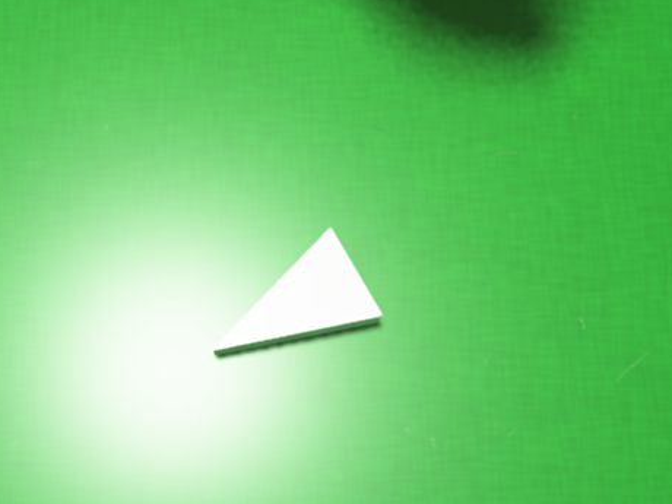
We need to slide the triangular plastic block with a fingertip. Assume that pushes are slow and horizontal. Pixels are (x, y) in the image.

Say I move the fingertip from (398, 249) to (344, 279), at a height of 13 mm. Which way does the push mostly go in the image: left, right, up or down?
left

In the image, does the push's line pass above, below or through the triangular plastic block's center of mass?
Through it

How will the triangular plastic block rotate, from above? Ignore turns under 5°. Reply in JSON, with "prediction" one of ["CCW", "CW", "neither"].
{"prediction": "neither"}
